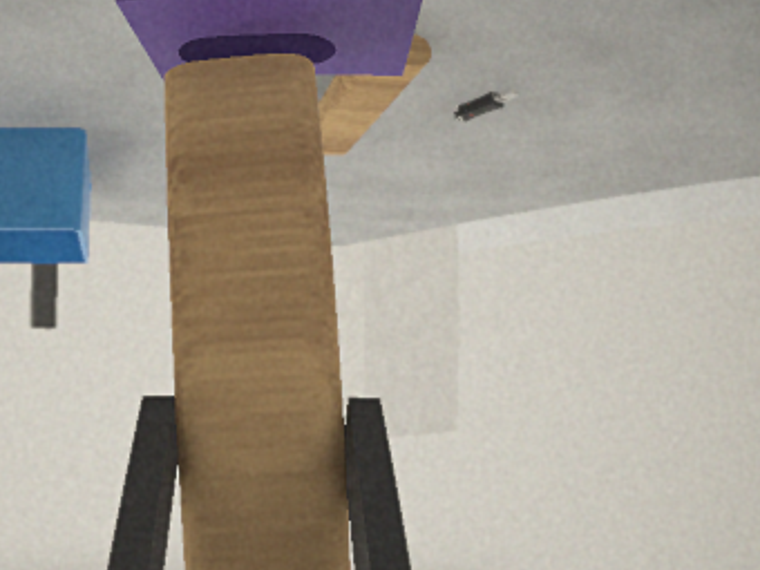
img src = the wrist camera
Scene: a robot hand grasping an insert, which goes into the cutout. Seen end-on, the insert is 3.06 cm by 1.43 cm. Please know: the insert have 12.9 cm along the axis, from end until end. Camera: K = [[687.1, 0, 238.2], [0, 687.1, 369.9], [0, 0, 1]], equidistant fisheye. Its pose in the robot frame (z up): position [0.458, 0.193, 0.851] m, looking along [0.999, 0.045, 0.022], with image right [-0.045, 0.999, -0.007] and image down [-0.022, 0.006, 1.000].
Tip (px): (239, 74)
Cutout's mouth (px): (256, 51)
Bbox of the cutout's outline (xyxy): [178, 33, 335, 68]
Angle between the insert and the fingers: 48°
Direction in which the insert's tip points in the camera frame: [-0.05, -1.00, 0.08]
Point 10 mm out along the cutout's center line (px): (256, 95)
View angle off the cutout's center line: 65°
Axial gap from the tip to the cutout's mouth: 5.0 mm
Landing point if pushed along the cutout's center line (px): (239, 52)
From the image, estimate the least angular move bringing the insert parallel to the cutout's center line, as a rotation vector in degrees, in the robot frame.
[3, 6, 0]
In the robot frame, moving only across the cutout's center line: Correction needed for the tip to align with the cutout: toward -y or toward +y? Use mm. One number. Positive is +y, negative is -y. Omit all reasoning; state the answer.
3.5
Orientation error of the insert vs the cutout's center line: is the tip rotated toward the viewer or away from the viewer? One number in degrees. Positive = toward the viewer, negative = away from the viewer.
-6
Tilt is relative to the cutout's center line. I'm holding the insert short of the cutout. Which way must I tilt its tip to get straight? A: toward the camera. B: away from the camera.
A
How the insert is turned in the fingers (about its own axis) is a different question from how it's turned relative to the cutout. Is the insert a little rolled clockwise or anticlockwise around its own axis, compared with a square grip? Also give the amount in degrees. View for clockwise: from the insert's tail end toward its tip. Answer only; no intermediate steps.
Anticlockwise, 4°
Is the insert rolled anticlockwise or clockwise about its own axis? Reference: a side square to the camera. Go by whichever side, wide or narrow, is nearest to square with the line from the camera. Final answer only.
Anticlockwise
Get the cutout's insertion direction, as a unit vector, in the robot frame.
[0.00, 0.00, -1.00]
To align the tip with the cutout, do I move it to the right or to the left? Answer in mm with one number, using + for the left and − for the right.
-3.6
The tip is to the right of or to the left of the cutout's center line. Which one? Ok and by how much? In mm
Left, 3.6 mm
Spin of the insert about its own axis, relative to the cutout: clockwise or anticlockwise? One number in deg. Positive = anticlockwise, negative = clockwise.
-1
